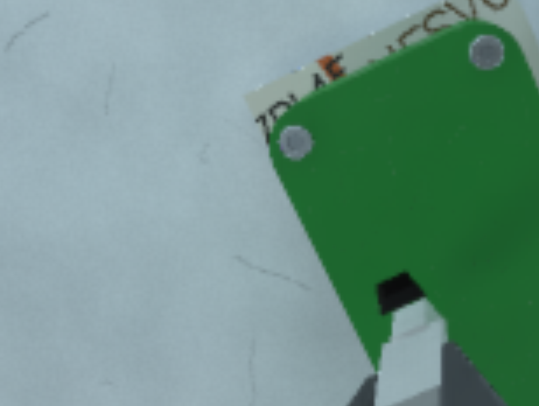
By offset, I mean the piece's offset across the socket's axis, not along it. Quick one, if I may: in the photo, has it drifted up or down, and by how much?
Down, 2.7 mm
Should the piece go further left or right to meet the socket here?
left
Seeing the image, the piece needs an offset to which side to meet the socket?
The left
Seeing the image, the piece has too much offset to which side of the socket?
The right
